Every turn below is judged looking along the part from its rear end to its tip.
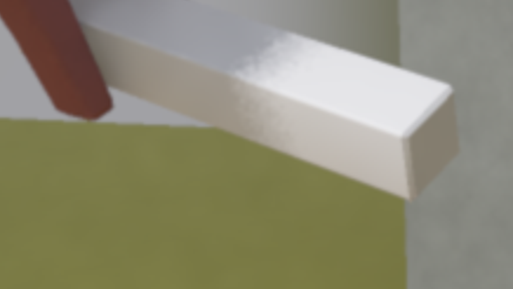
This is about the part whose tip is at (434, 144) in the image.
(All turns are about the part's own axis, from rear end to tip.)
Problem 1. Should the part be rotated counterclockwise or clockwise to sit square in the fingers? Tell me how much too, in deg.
0°
